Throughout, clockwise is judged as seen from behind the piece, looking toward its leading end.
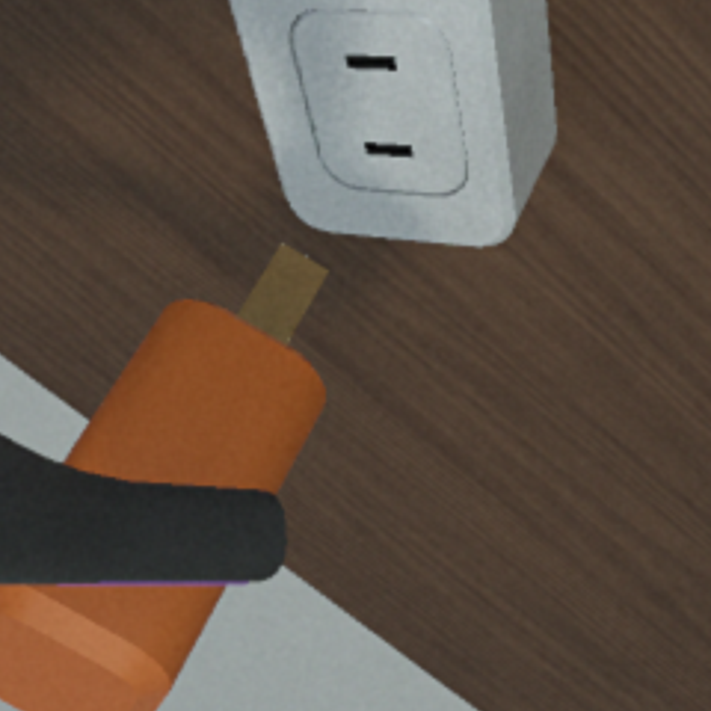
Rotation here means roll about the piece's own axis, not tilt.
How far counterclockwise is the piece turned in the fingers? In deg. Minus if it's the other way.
30
